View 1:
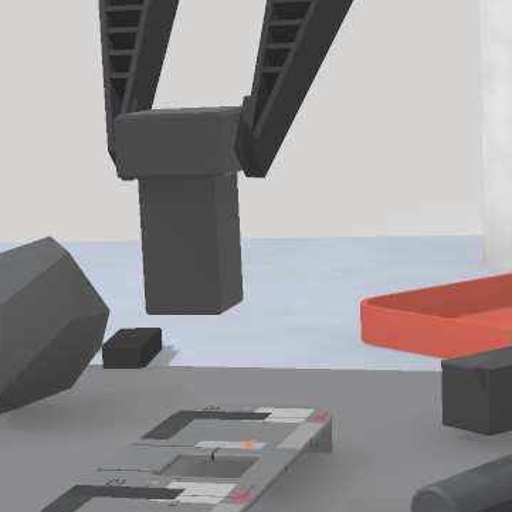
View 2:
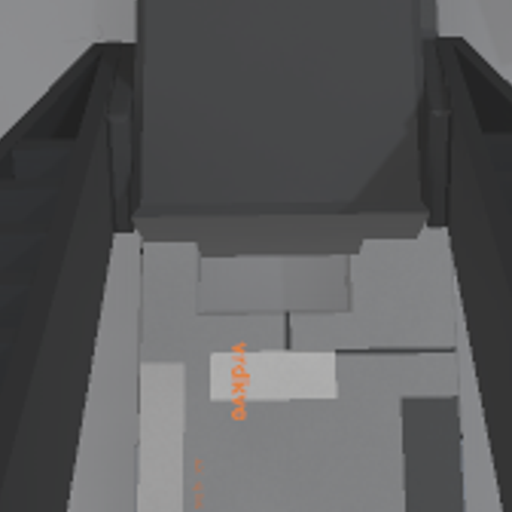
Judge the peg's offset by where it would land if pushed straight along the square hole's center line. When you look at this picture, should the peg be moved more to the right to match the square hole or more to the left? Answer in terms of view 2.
left
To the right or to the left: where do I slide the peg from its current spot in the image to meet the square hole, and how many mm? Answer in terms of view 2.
To the left, 1.2 mm
